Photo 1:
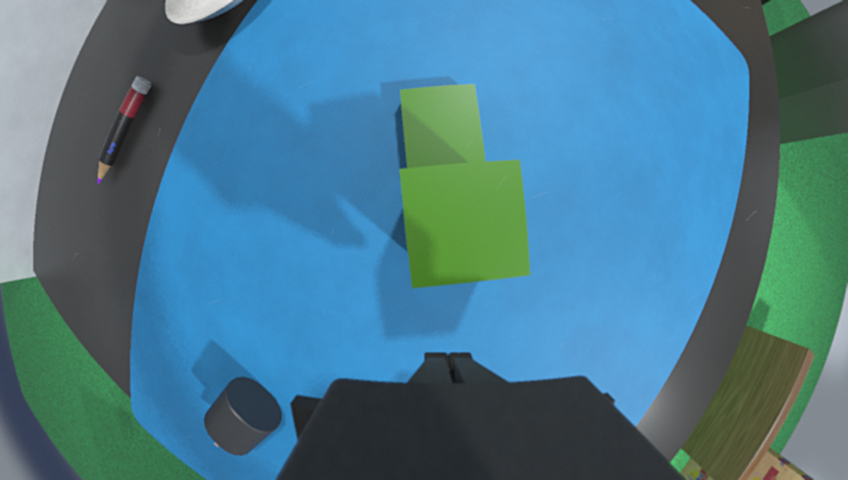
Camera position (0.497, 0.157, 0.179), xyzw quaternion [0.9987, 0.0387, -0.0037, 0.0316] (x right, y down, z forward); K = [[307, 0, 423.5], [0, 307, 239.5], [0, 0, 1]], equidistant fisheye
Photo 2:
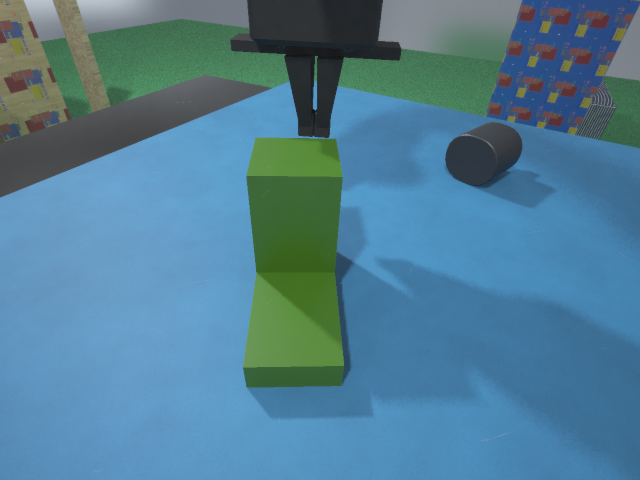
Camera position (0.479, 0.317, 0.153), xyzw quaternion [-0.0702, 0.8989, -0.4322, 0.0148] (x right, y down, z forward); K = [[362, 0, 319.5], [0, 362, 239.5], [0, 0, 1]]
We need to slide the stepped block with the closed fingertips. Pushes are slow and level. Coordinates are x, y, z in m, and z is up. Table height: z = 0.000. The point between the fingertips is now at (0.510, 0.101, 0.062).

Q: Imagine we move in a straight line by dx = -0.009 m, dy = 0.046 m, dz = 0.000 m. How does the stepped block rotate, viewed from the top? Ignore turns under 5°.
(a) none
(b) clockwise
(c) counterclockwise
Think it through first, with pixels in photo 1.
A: The push goes from (447, 359) to (434, 248).
In photo 1, it goes mostly up.
The center of mass is at (453, 199). Projected to the push's height, it's at (460, 193).
The push's line passes left of the center of mass.
Pushing up, left of the center of mass, turns it clockwise.
Answer: b
